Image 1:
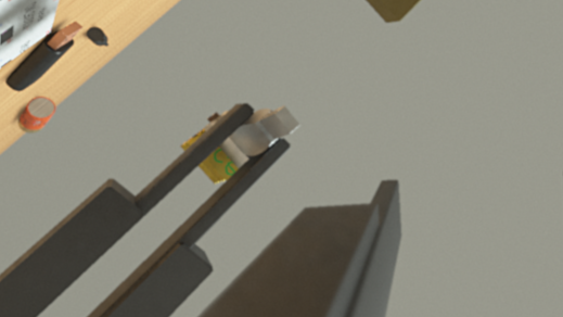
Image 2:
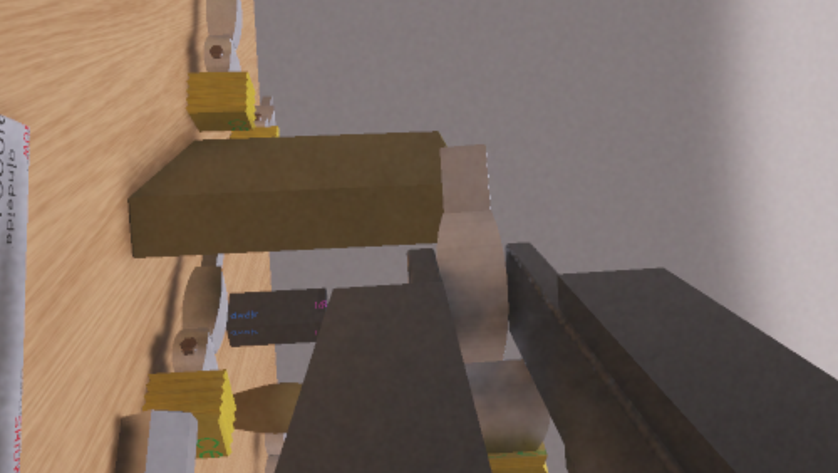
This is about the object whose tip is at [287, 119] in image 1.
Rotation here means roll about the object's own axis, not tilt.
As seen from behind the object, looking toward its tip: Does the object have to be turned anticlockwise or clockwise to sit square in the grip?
Clockwise
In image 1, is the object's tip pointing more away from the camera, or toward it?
Toward
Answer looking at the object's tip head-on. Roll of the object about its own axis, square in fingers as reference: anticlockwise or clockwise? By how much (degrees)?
7 degrees clockwise
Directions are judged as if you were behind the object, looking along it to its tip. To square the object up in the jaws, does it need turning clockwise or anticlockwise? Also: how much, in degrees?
7 degrees clockwise
